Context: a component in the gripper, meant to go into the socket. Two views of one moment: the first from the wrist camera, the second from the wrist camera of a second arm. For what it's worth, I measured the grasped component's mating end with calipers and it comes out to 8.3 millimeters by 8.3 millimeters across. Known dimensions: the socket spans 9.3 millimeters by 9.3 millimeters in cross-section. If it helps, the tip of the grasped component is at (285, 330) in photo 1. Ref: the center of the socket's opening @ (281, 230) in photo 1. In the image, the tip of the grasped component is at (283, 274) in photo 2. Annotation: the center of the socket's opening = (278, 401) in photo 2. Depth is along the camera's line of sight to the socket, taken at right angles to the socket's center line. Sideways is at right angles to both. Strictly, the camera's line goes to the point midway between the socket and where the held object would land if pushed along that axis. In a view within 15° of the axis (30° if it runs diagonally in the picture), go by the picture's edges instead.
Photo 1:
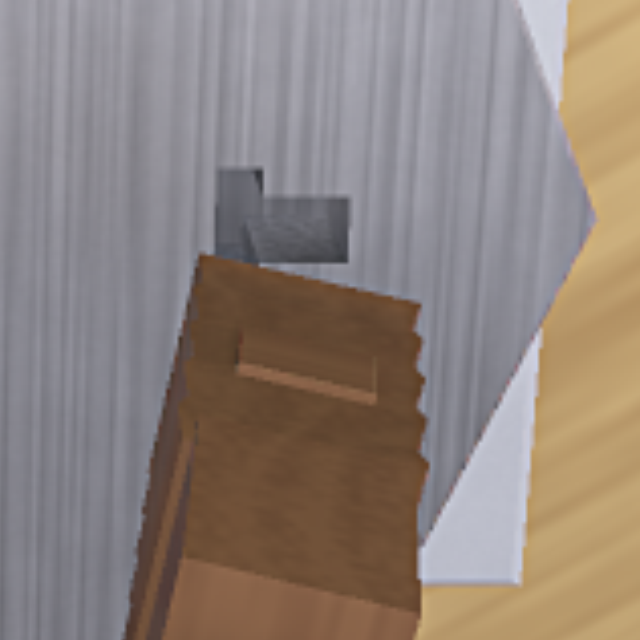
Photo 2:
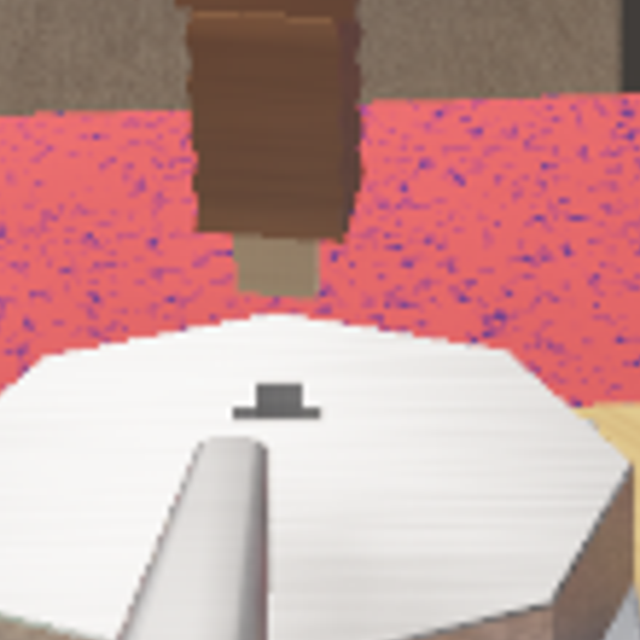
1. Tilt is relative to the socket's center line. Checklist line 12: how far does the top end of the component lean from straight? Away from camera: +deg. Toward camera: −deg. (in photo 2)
-10°

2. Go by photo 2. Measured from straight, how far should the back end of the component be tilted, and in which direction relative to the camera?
10°, away from the camera

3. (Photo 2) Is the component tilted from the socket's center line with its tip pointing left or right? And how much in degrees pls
0 degrees

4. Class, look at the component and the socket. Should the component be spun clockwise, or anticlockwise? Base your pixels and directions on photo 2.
anticlockwise

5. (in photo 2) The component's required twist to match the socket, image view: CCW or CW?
CCW

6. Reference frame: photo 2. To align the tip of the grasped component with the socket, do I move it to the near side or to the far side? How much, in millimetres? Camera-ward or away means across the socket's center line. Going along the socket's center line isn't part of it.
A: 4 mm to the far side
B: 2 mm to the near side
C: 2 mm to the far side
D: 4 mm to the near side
C

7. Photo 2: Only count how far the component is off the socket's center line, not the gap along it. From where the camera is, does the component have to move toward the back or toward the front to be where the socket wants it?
back

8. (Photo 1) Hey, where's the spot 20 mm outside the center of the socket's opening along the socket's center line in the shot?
(329, 352)

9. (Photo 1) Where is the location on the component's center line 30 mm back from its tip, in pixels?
(272, 555)

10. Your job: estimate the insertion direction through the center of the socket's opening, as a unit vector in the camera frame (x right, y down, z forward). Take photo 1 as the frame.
[0.00, -0.30, 0.95]

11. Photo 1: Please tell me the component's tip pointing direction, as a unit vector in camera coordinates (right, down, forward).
[0.17, -0.30, 0.94]

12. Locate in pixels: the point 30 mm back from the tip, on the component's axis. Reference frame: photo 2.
(275, 14)

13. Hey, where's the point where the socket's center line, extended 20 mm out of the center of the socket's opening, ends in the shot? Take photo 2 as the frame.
(274, 222)

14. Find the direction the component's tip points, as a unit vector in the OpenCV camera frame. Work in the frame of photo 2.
[0.02, 0.92, 0.39]

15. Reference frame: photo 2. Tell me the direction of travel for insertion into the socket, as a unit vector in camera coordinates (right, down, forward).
[0.02, 0.97, 0.23]

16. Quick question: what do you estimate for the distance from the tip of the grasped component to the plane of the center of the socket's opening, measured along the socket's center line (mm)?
15 mm

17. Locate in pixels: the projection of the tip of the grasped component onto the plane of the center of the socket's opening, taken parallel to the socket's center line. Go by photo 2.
(286, 409)

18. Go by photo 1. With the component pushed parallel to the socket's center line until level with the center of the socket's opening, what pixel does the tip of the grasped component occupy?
(253, 240)

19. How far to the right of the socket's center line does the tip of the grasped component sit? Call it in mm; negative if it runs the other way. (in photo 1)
-2

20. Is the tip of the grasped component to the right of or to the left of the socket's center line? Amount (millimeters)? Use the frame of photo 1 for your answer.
Left, 2 mm
